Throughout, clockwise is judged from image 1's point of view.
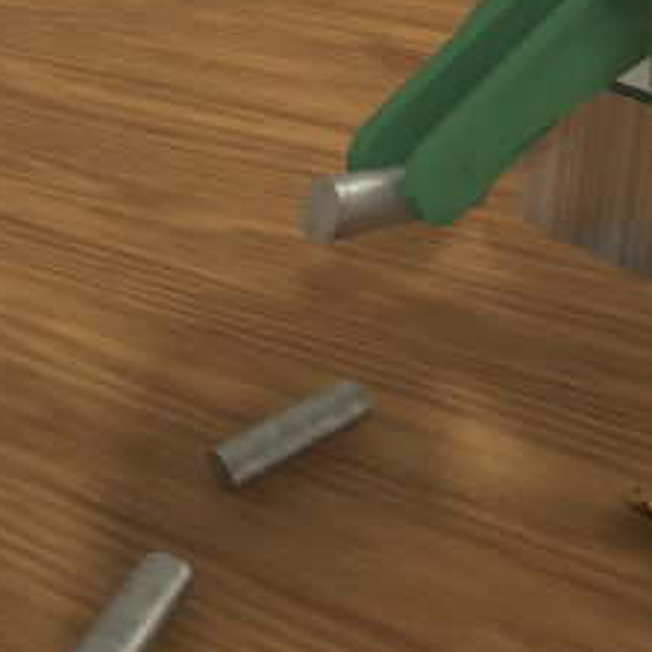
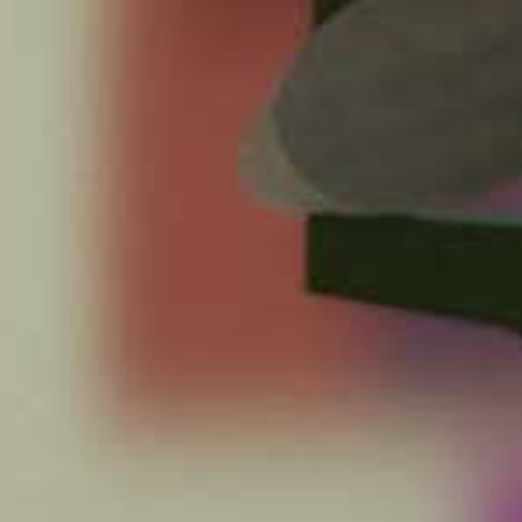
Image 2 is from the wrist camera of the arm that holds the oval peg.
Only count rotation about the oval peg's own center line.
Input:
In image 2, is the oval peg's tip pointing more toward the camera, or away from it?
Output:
away
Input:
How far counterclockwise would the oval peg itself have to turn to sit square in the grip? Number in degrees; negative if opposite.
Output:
19
